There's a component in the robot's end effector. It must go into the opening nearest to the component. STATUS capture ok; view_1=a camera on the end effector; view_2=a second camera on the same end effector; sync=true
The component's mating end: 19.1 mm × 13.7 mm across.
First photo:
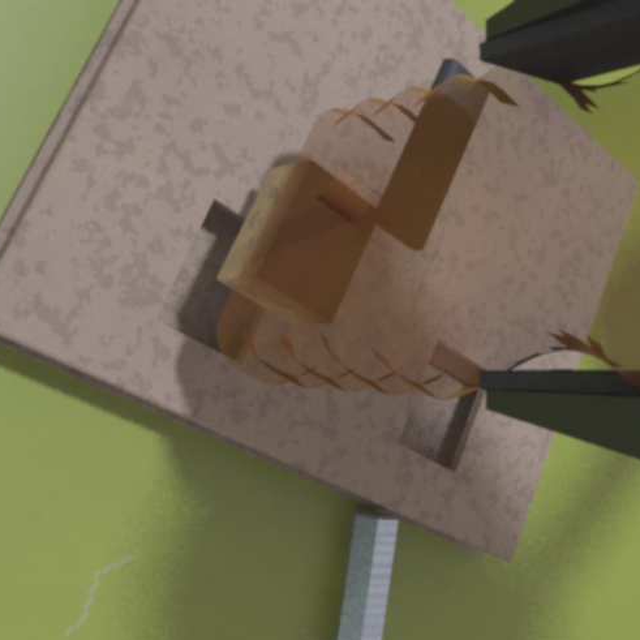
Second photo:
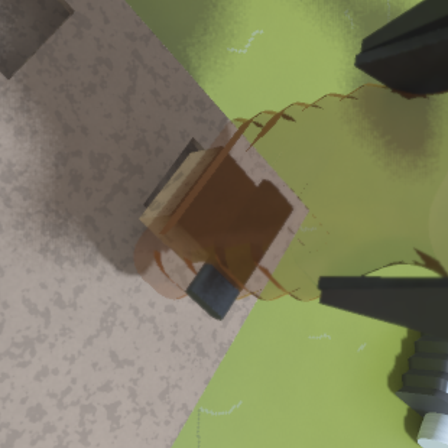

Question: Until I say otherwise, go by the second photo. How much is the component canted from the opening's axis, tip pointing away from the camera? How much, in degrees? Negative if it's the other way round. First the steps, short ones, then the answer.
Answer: Tip at [185, 208]
50 mm back along its center line: [357, 184]
If it were straight, that would be at [358, 181]
The difference has a component of 0.9 px toward the camera
At about 4.05 px/mm, that's 0.9 / 4.05 = 0.2 mm
Its tail end leans asin(0.2 / 50) = 0° that way
=> 0

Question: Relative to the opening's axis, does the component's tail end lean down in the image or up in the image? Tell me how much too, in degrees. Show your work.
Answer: Tip at [185, 208]
50 mm back along its center line: [357, 184]
If it were straight, that would be at [358, 181]
The difference has a component of 2.4 px down in the image
At about 6.11 px/mm, that's 2.4 / 6.11 = 0.4 mm
Its tail end leans asin(0.4 / 50) = 0° that way
=> 0 degrees

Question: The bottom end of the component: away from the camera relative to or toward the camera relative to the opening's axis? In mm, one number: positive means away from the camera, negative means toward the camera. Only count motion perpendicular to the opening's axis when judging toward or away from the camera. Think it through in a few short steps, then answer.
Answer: The second photo: tip at [185, 208], opening at [192, 193]
The first photo: tip at [277, 247], opening at [228, 282]
Let g be the gap along the axis, d the offset away from the second photo's camera, and s the offset downward in the second photo
s ≈ 2.9 mm
In the second photo it looks -2.1 mm out along the axis: 0.57 g + 0.82 d - 0.01 s = -2.1
In the first photo it looks 7.6 mm out along the axis: 0.47 g - 0.83 d - 0.3 s = 7.6
Solving: g = 6.1 mm, d = -6.8 mm
=> -6.8

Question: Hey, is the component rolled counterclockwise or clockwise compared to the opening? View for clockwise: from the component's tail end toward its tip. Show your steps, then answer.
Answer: Across its tip, its midline runs from [164, 186] to [205, 228]
Matched to the opening, that would run from [163, 187] to [205, 228]
So it's rolled about 2° clockwise
=> Clockwise

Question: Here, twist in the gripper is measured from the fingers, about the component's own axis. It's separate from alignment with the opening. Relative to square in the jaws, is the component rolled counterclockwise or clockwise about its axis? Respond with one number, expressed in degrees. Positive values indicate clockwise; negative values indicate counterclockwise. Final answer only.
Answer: 27

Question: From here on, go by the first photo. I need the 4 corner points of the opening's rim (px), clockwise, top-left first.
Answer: [214, 198], [292, 248], [241, 363], [155, 320]

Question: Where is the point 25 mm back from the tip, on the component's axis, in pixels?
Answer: [375, 236]

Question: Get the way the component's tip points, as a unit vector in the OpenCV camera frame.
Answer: [-0.71, -0.02, 0.71]

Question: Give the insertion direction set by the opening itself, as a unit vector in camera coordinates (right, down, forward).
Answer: [-0.71, -0.03, 0.71]

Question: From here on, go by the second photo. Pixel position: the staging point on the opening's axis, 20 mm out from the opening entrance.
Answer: [248, 183]

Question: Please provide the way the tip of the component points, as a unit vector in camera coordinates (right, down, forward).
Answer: [-0.75, 0.01, 0.67]

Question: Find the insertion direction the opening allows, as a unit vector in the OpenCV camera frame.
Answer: [-0.75, 0.02, 0.66]

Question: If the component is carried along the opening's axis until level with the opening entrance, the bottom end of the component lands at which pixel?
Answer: [169, 210]

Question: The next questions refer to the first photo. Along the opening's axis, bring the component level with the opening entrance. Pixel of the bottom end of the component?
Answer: [257, 248]
